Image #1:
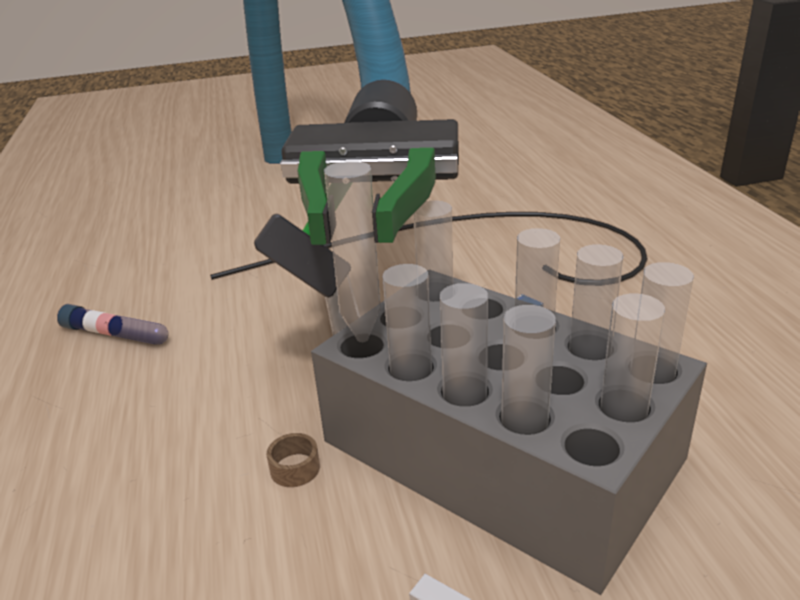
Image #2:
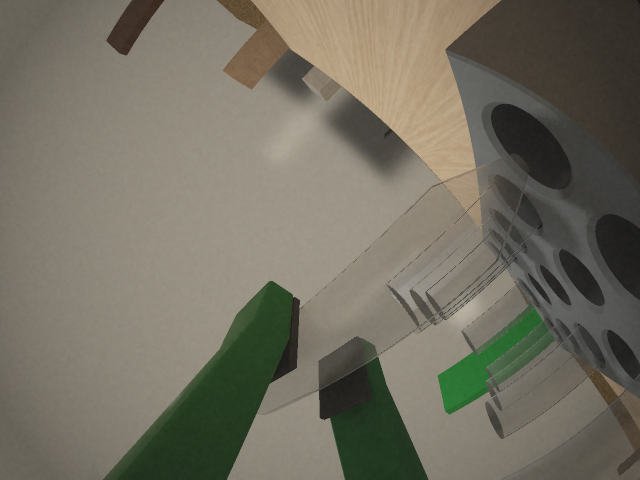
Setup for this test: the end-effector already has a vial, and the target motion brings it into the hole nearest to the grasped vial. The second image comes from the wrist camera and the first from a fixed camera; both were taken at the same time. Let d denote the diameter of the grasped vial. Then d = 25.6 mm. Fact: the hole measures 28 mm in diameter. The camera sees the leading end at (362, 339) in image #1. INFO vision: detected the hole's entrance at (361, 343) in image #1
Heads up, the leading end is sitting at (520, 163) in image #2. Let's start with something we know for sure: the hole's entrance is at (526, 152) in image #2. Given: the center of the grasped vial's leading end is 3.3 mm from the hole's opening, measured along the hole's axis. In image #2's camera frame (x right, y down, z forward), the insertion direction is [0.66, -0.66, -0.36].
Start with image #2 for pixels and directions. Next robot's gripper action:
It's lined up and straight, so slide it straight in.
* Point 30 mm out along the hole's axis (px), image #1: (357, 303)
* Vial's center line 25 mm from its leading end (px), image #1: (359, 306)
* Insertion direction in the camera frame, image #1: [0.06, 0.85, 0.53]
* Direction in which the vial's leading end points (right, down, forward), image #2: [0.65, -0.67, -0.36]
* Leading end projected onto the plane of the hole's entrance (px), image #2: (526, 155)
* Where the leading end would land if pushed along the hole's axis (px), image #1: (363, 343)
